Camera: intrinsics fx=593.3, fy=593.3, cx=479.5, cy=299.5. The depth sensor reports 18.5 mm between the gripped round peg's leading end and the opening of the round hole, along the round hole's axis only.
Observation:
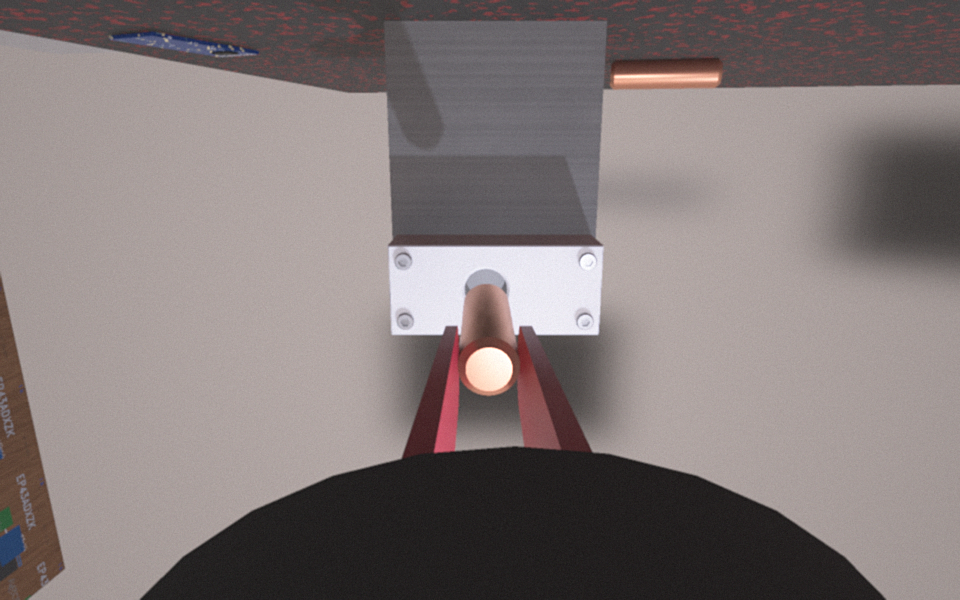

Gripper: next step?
It's lined up and straight, so slide it straight in.
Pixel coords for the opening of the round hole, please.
(485, 290)
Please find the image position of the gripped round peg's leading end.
(486, 304)
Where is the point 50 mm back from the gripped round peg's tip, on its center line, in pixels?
(488, 360)
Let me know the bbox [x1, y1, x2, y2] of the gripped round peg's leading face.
[469, 288, 502, 320]
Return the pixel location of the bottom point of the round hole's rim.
(485, 310)
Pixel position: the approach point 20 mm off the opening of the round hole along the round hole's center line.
(486, 305)
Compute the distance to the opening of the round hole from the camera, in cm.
21.1 cm
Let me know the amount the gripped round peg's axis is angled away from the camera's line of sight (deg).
16°
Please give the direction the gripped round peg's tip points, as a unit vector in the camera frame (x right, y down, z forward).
[0.00, -0.27, 0.96]
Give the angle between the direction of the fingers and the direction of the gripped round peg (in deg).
2°
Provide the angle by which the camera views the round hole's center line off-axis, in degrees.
14°
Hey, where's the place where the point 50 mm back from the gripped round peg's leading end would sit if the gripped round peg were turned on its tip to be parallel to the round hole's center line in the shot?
(488, 360)
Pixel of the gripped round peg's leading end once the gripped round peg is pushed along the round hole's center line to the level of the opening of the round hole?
(485, 290)
